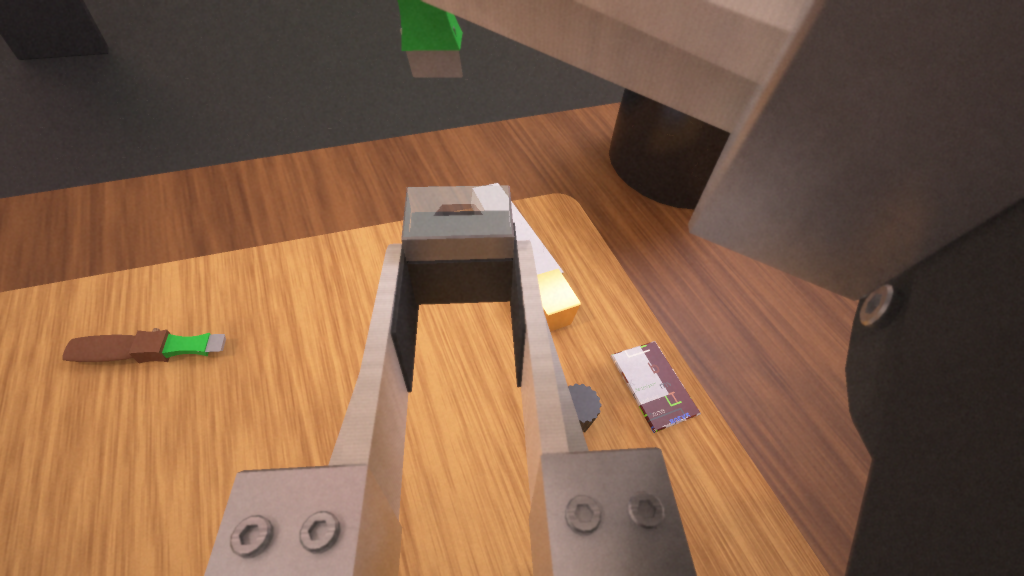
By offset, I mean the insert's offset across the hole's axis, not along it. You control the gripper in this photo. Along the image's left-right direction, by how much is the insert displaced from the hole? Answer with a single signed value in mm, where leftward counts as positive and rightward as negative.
+1.3 mm

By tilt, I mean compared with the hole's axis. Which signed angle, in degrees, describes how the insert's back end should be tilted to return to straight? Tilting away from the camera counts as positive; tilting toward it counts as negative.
+10°

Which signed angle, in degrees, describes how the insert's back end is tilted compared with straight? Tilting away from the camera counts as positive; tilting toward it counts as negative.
-10°

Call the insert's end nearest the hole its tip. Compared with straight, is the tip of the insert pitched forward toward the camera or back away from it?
The tip is pitched back away from the camera.

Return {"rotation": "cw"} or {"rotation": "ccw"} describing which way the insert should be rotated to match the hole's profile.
{"rotation": "ccw"}

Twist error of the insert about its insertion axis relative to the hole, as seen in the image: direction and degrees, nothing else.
clockwise 6°

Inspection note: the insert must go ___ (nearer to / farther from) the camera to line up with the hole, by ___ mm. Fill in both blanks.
Nearer to, 7.1 mm

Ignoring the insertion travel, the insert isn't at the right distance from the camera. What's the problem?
It's too far from the camera.

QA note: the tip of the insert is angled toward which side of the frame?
Right

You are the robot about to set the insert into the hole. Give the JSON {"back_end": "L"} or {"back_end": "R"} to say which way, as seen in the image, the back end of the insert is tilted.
{"back_end": "L"}
